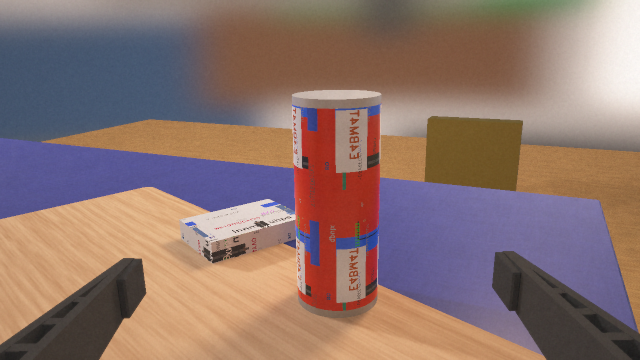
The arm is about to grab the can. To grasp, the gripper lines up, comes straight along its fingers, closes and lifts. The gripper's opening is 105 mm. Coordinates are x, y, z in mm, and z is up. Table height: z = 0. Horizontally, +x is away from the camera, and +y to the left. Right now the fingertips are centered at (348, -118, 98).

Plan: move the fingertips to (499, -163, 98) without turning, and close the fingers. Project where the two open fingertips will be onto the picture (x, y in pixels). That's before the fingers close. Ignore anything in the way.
(306, 157) and (481, 154)

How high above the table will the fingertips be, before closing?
98 mm

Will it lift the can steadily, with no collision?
No
